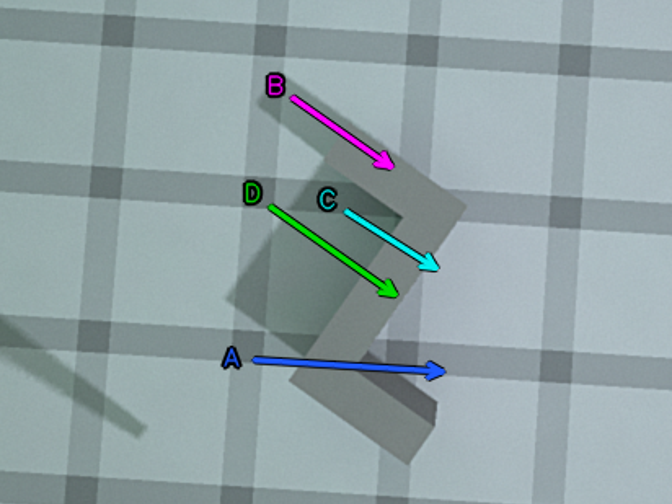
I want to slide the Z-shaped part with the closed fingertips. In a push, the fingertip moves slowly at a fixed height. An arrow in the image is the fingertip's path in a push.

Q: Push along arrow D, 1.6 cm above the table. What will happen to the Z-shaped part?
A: It slides along with almost no turn.
